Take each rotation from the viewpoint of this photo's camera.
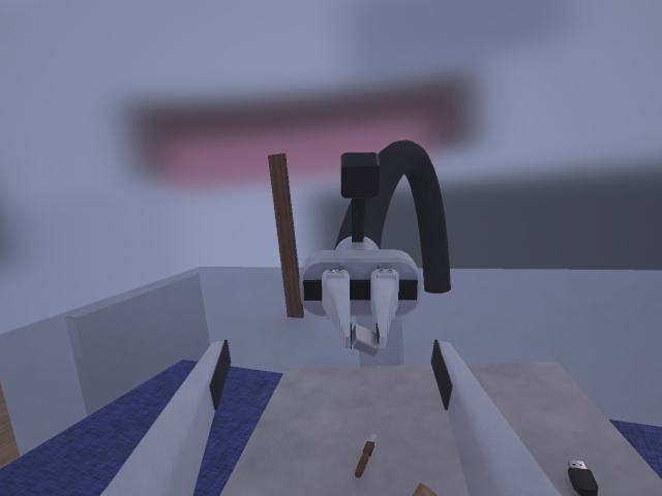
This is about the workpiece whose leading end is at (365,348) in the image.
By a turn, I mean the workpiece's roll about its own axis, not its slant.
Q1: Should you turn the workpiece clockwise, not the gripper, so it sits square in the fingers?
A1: No

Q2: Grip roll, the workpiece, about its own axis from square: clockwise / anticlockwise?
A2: Clockwise

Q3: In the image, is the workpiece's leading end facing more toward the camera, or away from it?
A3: Toward
